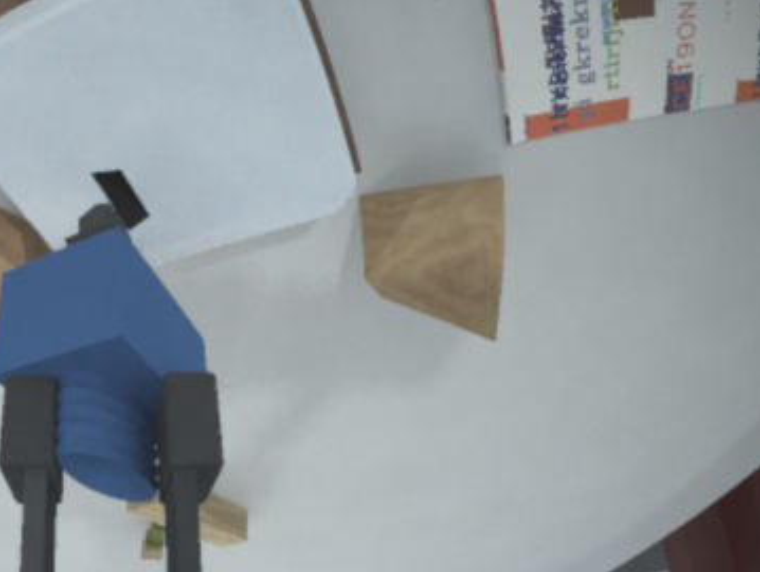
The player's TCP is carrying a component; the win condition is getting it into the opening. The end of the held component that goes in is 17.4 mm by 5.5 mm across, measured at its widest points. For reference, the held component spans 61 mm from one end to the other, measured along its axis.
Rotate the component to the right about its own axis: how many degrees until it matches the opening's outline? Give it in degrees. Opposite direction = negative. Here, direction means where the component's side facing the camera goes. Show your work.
Across its tip, its midline runs from x=105, y=216 to x=116, y=212
Matched to the opening, that would run from x=105, y=216 to x=116, y=212
So it's rolled about 0°
=> 0
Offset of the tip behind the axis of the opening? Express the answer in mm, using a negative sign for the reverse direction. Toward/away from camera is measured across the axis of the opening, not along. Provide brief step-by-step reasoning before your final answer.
Tip at x=111, y=214, opening at x=123, y=198
Gap along the axis ≈ 4.6 mm
Pushed straight in, it lands at x=112, y=202
Its miss has a component of 4.9 px away from the viewer
Scale that way ≈ 3.45 px/mm
Offset = 4.9 / 3.45 = 1.4 mm
=> 1.4
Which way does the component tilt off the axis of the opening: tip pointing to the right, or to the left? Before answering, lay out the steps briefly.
Tip at x=111, y=214
50 mm back along its center line: x=111, y=421
If it were straight, that would be at x=90, y=410
The difference has a component of 21.4 px to the right
At about 5.94 px/mm, that's 21.4 / 5.94 = 3.6 mm
Its tail end leans asin(3.6 / 50) = 4° that way, so its tip points to the left
=> left
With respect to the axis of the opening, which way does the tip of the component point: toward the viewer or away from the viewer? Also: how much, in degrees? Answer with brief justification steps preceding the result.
If it were straight, the component would be seen about 40° from end-on
It's seen about 44° from end-on
Its tail end leans 44 - 40 = 4° away from the viewer, so its tip points toward the viewer
=> toward, 4°
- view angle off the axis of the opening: 38°
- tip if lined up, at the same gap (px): x=122, y=210
